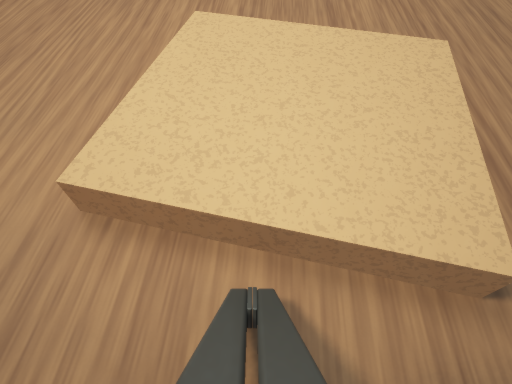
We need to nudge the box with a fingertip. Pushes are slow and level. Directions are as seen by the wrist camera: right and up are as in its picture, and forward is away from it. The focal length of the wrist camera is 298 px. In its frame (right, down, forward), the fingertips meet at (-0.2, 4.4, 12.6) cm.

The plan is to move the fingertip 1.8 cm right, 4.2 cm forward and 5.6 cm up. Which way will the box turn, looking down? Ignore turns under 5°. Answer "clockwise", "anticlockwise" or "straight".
straight
